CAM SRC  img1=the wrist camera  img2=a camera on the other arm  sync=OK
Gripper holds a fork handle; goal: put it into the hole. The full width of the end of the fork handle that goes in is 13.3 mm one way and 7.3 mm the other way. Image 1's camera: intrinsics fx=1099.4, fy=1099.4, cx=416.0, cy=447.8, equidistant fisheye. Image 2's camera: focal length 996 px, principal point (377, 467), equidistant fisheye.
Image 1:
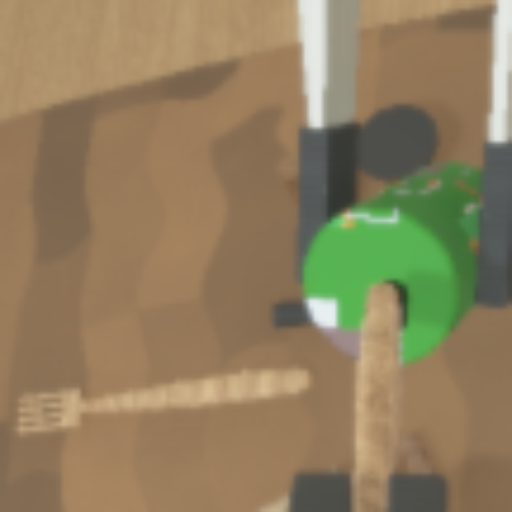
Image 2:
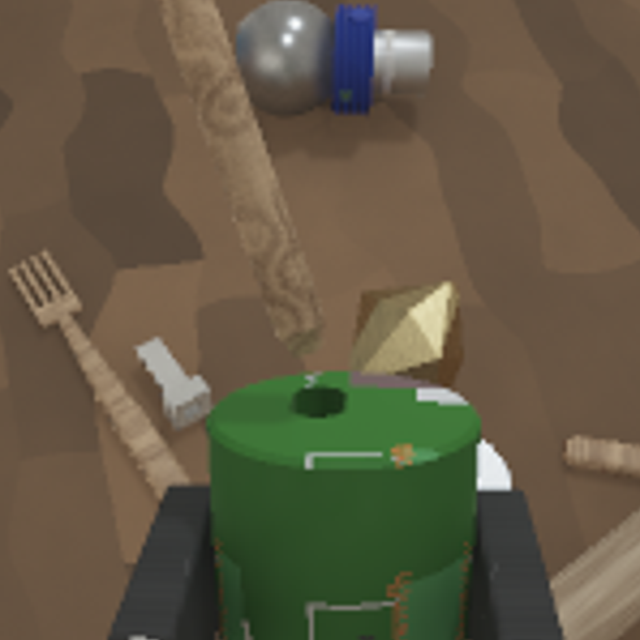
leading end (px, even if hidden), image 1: (384, 304)
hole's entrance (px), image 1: (392, 306)
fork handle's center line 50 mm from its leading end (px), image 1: (379, 386)
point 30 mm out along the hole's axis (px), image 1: (347, 346)
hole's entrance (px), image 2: (319, 401)
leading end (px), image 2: (307, 347)
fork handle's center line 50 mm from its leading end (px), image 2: (192, 22)
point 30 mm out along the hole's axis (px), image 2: (318, 206)
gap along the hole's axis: 9.7 mm
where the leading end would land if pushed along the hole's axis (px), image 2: (308, 409)
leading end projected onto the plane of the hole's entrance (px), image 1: (398, 292)
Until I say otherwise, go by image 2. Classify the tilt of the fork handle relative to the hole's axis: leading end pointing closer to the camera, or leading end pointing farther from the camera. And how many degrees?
closer, 1 degree
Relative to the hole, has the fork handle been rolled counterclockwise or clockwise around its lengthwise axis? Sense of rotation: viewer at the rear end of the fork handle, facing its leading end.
counterclockwise
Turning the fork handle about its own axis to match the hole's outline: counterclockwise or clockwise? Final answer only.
clockwise
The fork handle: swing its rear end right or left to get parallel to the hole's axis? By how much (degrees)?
right, 19 degrees
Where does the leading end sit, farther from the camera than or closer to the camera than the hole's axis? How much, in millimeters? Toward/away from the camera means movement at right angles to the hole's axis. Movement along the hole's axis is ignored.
closer, 3.7 mm
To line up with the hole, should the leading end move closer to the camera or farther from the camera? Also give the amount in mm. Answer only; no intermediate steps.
farther, 3.7 mm
